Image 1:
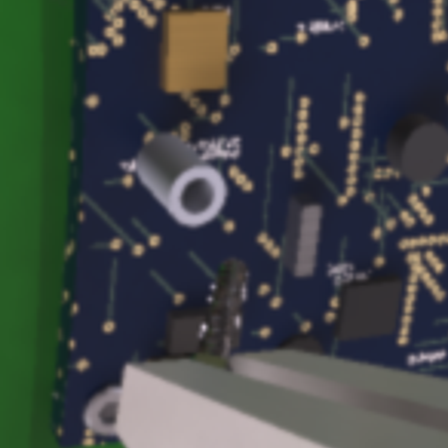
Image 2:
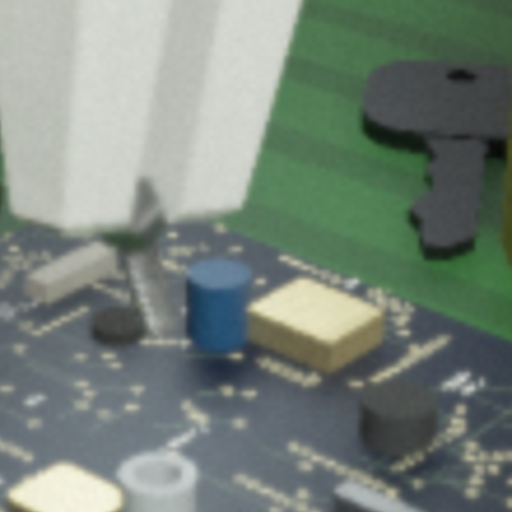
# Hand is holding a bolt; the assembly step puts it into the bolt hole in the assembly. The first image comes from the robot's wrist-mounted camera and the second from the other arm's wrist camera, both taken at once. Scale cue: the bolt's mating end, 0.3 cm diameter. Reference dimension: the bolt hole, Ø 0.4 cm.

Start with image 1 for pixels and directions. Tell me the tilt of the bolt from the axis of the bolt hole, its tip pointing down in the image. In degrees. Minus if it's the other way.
-17
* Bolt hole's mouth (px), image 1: (197, 196)
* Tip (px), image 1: (233, 271)
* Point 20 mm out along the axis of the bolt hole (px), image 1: (272, 273)
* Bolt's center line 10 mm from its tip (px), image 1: (216, 340)
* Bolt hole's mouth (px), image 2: (157, 473)
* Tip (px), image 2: (157, 322)
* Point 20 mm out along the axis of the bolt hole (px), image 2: (159, 255)
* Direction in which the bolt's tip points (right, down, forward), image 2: [0.11, 0.49, 0.86]
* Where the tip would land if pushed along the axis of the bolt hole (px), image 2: (156, 489)
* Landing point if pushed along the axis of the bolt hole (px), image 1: (179, 211)

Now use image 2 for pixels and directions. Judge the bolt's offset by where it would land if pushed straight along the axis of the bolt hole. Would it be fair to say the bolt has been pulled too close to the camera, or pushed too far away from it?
pulled

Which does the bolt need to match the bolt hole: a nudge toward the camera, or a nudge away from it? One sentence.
It needs a nudge away from the camera.

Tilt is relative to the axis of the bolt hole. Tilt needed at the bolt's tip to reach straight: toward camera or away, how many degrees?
Toward, 31°

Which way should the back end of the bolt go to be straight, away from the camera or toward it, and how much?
Away from the camera, 31 degrees.
